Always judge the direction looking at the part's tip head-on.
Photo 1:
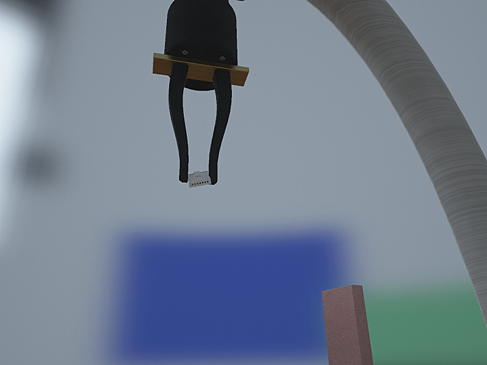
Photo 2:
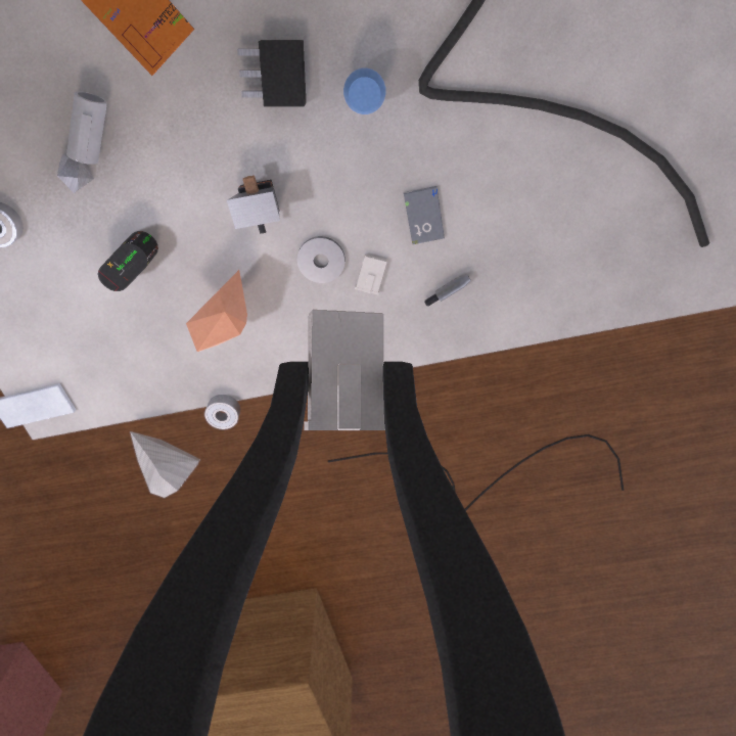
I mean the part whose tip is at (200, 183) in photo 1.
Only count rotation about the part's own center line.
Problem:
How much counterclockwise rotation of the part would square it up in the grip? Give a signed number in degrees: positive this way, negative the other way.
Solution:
-16
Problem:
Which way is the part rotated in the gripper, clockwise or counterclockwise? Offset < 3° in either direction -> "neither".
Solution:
Counterclockwise
